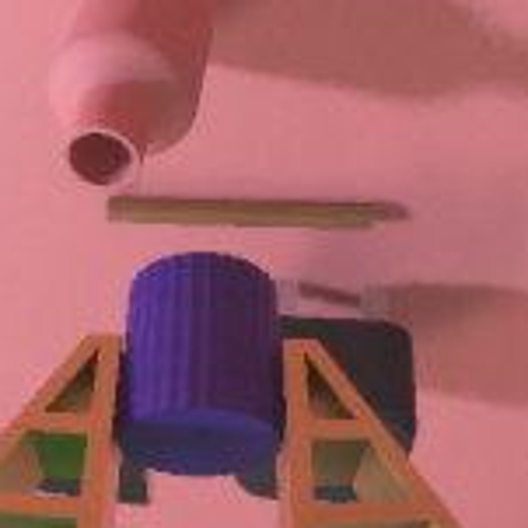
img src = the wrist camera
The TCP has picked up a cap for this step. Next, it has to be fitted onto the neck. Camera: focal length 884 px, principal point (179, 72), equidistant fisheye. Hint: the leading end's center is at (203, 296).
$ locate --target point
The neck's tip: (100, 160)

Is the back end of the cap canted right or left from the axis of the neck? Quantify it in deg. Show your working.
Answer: Leading end at (203, 296)
20 mm back along its center line: (199, 427)
If it were straight, that would be at (183, 416)
The difference has a component of 19.8 px right
At about 8.25 px/mm, that's 19.8 / 8.25 = 2.4 mm
Its back end leans asin(2.4 / 20) = 7° that way, so its leading end points left
So: right, 7°
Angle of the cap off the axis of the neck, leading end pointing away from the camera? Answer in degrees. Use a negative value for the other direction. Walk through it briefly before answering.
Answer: If it were straight, the cap would be seen about 48° from end-on
It's seen about 55° from end-on
Its back end leans 55 - 48 = 7° away from the camera, so its leading end points towards the camera
So: -7
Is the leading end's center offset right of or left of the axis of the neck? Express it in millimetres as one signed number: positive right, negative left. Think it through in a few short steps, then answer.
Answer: Leading end at (203, 296), neck at (100, 160)
Gap along the axis ≈ 20.6 mm
Pushed straight on, it lands at (218, 197)
Its miss has a component of 124.0 px right
Scale that way ≈ 6.6 px/mm
Offset = 124.0 / 6.6 = 18.8 mm
So: 18.8
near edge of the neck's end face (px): (106, 128)
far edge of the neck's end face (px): (95, 190)
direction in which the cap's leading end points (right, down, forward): [0.04, -0.65, 0.76]
